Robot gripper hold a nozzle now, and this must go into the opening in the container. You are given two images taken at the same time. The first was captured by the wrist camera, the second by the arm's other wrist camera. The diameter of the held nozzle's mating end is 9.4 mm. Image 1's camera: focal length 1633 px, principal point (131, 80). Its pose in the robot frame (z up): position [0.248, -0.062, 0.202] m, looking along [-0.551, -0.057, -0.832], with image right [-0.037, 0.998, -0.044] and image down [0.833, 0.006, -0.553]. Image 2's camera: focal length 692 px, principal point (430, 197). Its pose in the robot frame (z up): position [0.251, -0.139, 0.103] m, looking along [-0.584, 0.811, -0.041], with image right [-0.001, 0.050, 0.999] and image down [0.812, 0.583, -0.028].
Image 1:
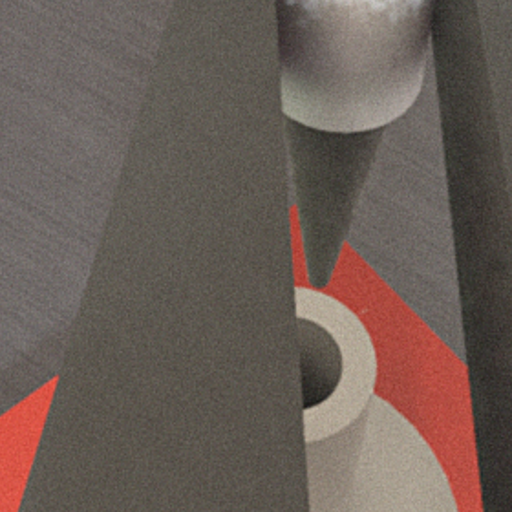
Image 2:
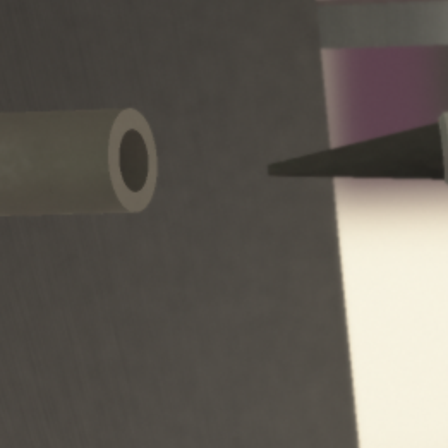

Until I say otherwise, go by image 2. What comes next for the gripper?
Swing the nozzle's rear end 5 degrees toward the bottom of the picture and 4 degrees to the near side, pivoting on its tip. Move the nozzle 2.2 mm toward the top of the picture. Then slide it straight in.
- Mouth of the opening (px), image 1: (291, 362)
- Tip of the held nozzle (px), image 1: (318, 279)
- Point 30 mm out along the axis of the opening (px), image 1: (305, 216)
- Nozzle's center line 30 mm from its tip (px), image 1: (341, 55)
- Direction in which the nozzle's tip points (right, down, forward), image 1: [0.03, 0.64, 0.77]
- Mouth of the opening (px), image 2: (134, 160)
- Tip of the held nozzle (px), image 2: (268, 170)
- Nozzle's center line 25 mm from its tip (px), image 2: (424, 152)
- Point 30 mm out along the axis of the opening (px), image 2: (320, 154)
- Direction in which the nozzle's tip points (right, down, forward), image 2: [-0.99, 0.11, -0.03]
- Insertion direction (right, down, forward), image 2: [-1.00, 0.03, 0.04]
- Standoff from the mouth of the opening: 21.6 mm
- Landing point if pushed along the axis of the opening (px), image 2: (135, 174)
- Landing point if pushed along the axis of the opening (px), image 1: (307, 378)
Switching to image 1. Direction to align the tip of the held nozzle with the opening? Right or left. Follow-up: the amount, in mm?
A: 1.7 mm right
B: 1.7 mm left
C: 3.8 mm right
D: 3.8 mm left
B
